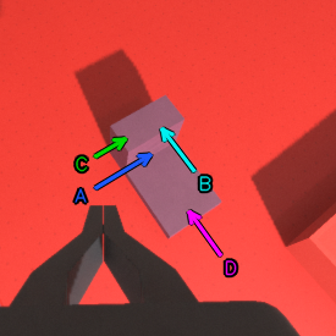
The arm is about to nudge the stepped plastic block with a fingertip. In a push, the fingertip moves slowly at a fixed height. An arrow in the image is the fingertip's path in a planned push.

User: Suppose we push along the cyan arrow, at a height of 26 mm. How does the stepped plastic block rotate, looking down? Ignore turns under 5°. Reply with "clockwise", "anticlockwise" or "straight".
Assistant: anticlockwise
